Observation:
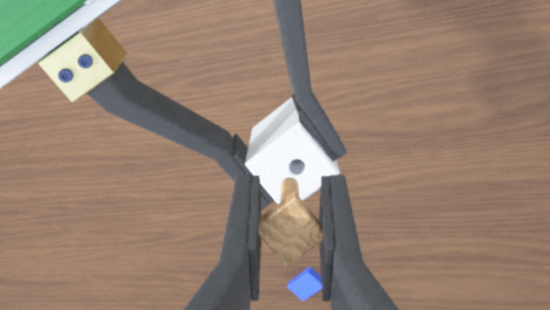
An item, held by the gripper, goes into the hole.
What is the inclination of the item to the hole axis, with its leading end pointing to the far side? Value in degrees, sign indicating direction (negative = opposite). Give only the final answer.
0
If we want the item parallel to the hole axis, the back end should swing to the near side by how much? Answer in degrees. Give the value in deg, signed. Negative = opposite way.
0
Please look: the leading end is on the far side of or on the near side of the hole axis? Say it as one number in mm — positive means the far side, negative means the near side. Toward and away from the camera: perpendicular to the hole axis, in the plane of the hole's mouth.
-3.3
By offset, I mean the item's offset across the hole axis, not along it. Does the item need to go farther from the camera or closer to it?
Farther from the camera, by 3.3 mm.
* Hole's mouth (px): (297, 167)
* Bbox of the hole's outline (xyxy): [288, 159, 305, 175]
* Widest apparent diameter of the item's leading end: 18 px
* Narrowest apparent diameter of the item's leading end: 18 px
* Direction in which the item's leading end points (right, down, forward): [0.02, -0.17, 0.99]
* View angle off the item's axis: 19°
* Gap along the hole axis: 28.1 mm
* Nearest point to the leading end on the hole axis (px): (299, 195)
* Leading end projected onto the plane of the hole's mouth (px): (288, 158)
